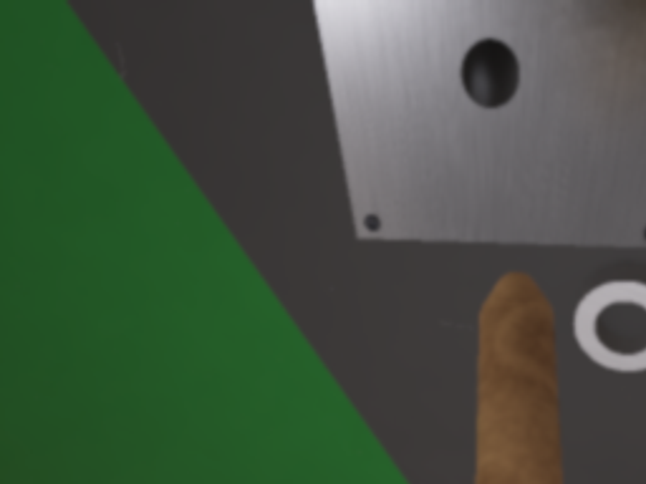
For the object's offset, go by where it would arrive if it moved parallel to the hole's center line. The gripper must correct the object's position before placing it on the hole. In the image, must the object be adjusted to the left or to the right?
To the left
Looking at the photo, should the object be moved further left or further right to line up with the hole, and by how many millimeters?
Further left, 6 mm
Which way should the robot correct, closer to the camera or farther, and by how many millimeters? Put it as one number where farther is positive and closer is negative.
+2 mm
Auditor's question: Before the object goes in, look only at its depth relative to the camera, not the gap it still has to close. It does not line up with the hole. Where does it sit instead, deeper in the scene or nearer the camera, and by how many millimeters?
Nearer the camera, 2 mm
